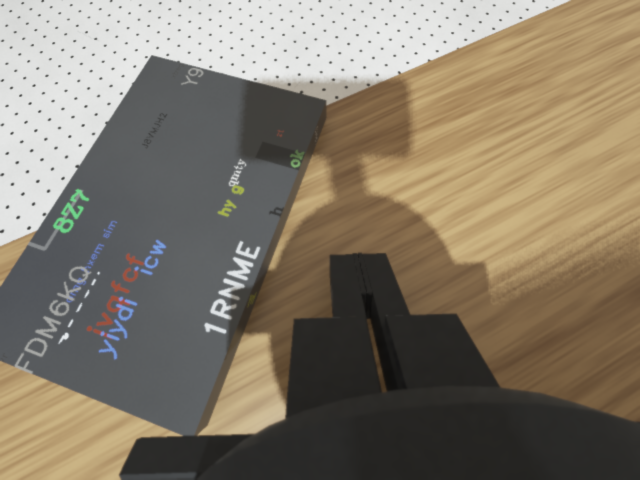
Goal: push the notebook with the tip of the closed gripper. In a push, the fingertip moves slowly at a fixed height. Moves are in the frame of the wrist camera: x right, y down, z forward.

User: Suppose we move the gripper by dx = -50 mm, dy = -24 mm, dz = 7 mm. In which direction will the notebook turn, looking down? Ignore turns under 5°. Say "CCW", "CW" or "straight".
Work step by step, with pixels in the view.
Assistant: The push goes from (356, 264) to (235, 206).
In the view, it goes mostly left.
The center of mass is at (175, 212).
The push's line passes above the center of mass.
Pushing left, above the center of mass, turns it counterclockwise.
Answer: CCW

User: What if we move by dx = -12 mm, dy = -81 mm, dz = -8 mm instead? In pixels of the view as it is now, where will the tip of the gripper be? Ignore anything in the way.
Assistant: (327, 43)
